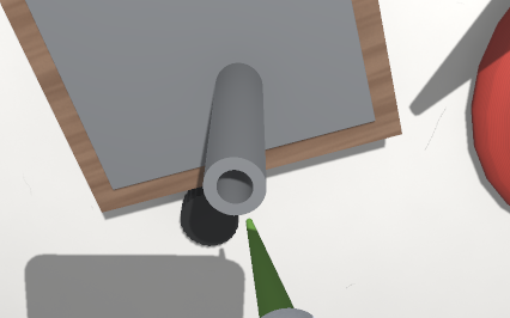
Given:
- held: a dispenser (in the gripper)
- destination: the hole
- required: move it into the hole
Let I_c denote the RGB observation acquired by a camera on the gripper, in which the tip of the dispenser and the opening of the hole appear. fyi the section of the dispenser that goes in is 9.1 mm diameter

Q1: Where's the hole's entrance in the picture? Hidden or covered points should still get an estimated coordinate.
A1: (234, 187)
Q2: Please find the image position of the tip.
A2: (249, 221)
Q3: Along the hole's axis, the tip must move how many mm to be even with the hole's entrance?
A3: 1.5 mm
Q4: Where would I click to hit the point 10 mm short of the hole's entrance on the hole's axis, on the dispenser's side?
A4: (234, 204)
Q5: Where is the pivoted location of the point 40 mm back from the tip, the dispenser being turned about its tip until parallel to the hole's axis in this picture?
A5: (248, 306)
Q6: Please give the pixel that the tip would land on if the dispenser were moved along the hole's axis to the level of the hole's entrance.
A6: (249, 218)
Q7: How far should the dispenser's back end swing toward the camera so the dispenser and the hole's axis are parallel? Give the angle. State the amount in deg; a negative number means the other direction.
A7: -2
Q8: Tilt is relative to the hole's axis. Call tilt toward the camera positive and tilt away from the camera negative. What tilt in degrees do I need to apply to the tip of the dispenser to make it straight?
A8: +2°
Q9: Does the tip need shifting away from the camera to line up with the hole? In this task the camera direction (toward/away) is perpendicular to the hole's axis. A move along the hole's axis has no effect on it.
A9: No
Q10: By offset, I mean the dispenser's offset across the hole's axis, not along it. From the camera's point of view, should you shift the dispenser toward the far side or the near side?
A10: The near side
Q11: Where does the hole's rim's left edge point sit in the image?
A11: (216, 186)
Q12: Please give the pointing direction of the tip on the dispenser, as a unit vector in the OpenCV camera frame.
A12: [-0.22, -0.58, 0.79]
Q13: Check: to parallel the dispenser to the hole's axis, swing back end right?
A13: No
